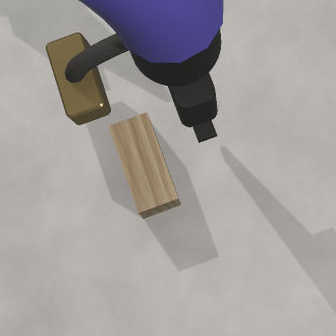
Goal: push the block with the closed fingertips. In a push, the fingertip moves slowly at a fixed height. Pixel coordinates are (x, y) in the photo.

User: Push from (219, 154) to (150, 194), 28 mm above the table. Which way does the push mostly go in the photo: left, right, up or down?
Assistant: left

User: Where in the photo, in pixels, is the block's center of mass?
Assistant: (145, 166)

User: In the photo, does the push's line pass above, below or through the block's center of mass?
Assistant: Below it

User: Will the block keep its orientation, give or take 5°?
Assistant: No.
